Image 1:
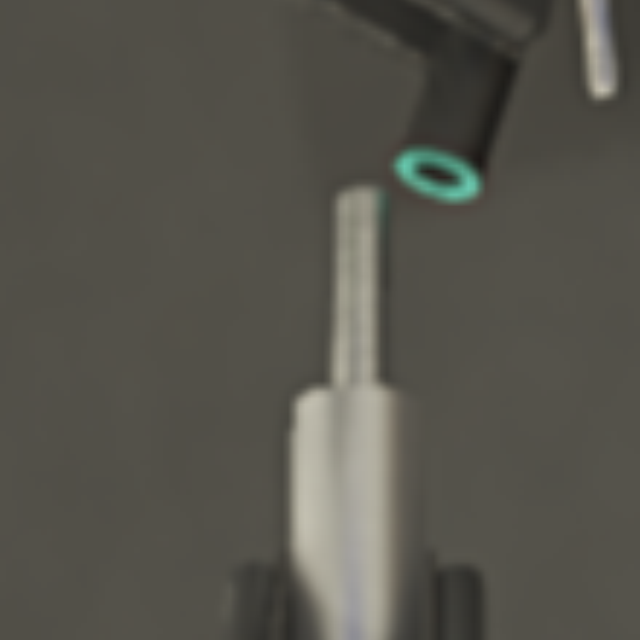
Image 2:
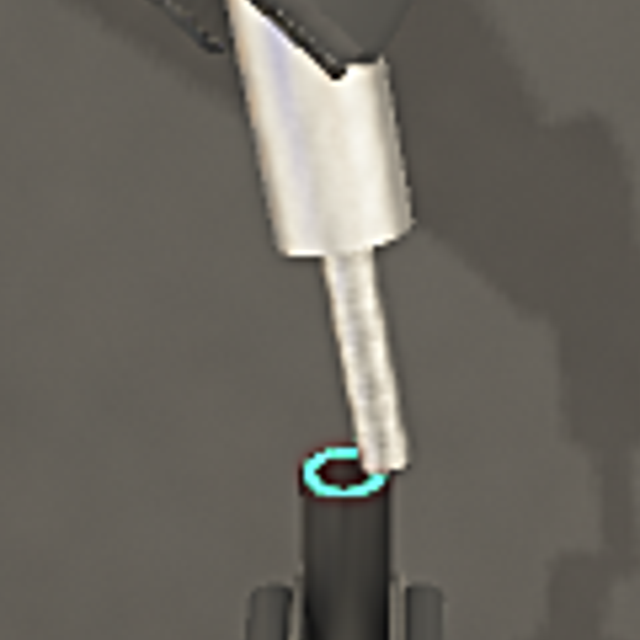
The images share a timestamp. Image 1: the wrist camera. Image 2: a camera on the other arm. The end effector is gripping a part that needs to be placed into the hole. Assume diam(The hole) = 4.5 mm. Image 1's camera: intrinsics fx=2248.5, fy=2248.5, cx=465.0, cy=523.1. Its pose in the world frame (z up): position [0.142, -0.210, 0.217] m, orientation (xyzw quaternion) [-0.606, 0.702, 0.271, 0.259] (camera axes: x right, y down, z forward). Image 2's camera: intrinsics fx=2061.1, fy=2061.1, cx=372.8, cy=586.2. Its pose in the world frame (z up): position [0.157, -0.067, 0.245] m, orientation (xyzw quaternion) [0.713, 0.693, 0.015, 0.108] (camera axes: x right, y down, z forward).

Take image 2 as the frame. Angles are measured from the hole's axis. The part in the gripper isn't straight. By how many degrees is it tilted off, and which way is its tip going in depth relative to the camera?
13°, tip toward the camera
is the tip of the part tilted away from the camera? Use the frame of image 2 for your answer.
no
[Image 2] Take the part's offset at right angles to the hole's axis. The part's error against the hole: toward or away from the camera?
Toward
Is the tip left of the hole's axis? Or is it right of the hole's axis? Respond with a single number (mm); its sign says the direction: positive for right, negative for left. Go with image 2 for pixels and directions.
3
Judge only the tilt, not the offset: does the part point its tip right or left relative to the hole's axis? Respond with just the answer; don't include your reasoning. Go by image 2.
Right
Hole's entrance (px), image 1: (437, 175)
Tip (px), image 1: (363, 193)
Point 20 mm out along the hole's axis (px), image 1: (362, 402)
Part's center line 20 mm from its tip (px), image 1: (359, 434)
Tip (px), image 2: (388, 468)
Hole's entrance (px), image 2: (344, 472)
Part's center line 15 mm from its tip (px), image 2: (351, 274)
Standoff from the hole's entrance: 3 mm
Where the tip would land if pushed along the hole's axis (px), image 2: (388, 502)
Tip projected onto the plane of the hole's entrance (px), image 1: (375, 159)
